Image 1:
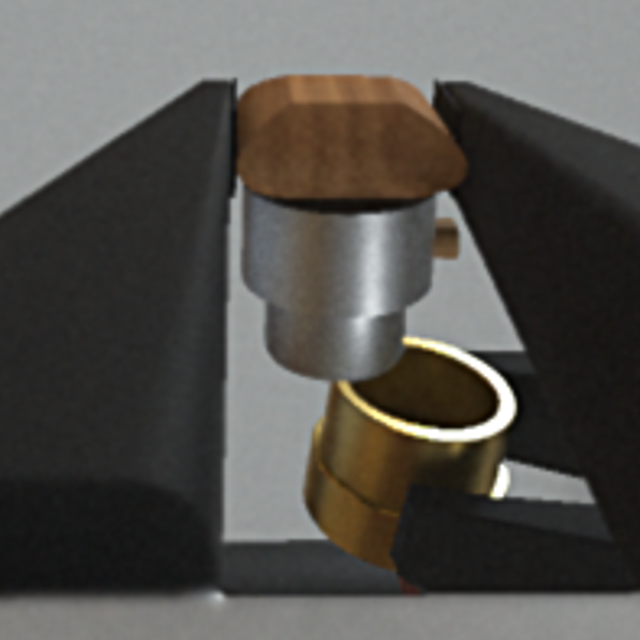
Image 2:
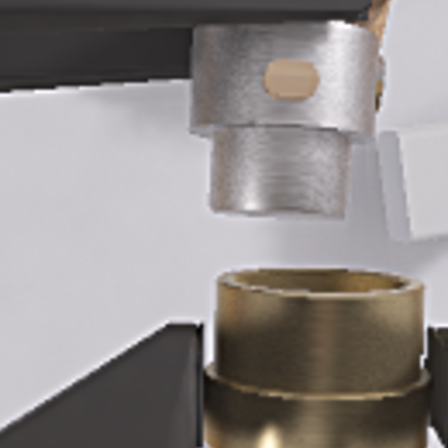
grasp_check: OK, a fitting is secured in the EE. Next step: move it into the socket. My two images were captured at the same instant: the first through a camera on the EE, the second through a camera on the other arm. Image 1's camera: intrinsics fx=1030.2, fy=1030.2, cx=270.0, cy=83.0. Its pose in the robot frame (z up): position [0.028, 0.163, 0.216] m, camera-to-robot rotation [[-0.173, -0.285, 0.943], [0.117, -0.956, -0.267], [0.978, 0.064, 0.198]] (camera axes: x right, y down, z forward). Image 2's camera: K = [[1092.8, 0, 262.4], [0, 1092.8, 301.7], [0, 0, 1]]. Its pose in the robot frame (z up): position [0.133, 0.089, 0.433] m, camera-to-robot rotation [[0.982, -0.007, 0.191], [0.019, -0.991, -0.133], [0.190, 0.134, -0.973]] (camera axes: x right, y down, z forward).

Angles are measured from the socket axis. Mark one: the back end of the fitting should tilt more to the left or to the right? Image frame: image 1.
right

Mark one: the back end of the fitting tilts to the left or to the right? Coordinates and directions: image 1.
left

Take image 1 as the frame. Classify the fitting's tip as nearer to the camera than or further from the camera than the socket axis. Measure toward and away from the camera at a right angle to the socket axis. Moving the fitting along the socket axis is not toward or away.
nearer
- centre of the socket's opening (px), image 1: (422, 384)
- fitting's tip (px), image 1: (333, 346)
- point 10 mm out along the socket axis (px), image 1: (433, 330)
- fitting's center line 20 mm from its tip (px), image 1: (337, 229)
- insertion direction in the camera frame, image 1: [-0.14, 0.95, 0.26]
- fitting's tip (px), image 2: (278, 215)
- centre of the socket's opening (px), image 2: (320, 279)
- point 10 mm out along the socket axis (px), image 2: (322, 211)
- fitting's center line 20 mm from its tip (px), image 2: (283, 89)
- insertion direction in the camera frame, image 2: [-0.02, 0.99, 0.15]
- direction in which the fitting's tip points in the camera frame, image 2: [-0.04, 1.00, 0.03]
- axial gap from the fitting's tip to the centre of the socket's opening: 8.0 mm
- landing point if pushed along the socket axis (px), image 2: (277, 264)
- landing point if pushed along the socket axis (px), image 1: (326, 391)

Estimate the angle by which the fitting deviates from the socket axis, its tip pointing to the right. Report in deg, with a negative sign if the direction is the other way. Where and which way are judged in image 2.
-1
